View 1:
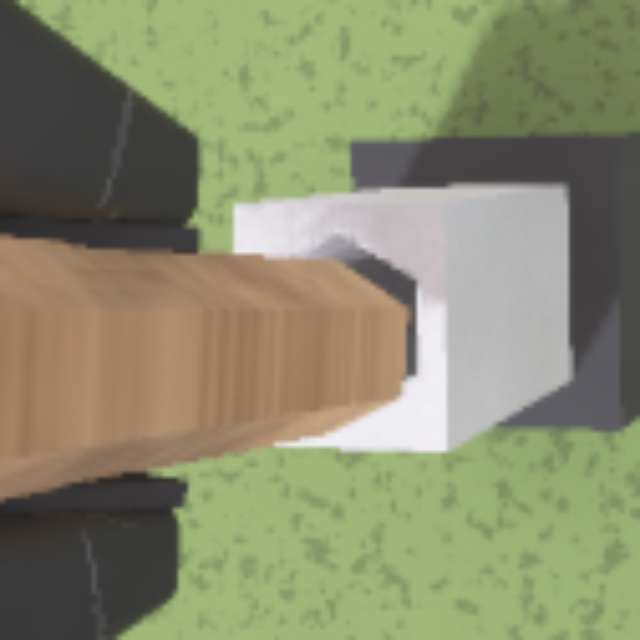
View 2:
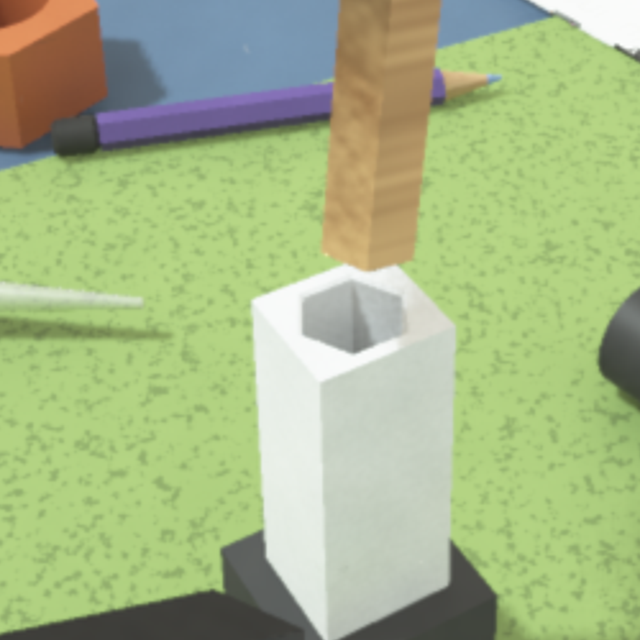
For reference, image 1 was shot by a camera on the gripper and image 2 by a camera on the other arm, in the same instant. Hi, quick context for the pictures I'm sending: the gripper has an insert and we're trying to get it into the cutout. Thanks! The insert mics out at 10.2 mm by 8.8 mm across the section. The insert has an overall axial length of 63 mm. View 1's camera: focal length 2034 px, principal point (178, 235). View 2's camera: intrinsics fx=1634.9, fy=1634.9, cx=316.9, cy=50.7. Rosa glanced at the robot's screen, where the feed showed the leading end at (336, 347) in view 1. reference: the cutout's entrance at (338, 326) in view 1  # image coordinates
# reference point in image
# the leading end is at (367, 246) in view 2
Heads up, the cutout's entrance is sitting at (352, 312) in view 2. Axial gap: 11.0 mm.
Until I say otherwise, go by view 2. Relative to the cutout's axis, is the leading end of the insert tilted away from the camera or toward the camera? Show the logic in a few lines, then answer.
Leading end at (367, 246)
20 mm back along its center line: (383, 67)
If it were straight, that would be at (365, 70)
The difference has a component of 3.3 px away from the camera
At about 5.91 px/mm, that's 3.3 / 5.91 = 0.6 mm
Its tail end leans asin(0.6 / 20) = 2° that way, so its leading end points toward the camera
=> toward
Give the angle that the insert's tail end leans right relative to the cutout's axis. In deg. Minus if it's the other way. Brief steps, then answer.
Leading end at (367, 246)
20 mm back along its center line: (383, 67)
If it were straight, that would be at (365, 70)
The difference has a component of 17.9 px right
At about 11.1 px/mm, that's 17.9 / 11.1 = 1.6 mm
Its tail end leans asin(1.6 / 20) = 5° that way, so its leading end points left
=> 5
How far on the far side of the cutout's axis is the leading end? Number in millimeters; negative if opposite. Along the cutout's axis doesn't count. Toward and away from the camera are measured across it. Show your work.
View 2: leading end at (367, 246), cutout at (352, 312)
View 1: leading end at (336, 347), cutout at (338, 326)
Let g be the gap along the axis, d the offset away from view 2's camera, and s the offset to the right in view 2
s ≈ 1.5 mm
In view 2 it looks 6.3 mm out along the axis: 0.76 g + 0.65 d = 6.3
In view 1 it looks 1.1 mm across the axis (down is positive): -0.73 d - 0.68 s = 1.1
Solving: g = 10.8 mm, d = -2.9 mm
=> -2.9
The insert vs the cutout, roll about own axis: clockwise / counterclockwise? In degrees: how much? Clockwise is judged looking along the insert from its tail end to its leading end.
clockwise, 3°
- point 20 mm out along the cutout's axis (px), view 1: (226, 359)
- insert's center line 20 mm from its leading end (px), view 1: (217, 355)
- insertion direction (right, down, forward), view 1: [0.38, -0.05, 0.92]
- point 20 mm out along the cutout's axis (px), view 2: (350, 151)
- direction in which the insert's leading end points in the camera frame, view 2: [-0.06, 0.86, 0.50]
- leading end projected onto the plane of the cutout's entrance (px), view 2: (368, 332)
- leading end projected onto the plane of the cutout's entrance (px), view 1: (389, 329)
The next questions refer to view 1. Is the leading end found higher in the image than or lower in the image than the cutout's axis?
lower
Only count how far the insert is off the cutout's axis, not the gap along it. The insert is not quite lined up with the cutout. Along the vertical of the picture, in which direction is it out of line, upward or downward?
Downward
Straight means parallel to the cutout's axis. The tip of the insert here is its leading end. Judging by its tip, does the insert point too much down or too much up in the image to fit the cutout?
down
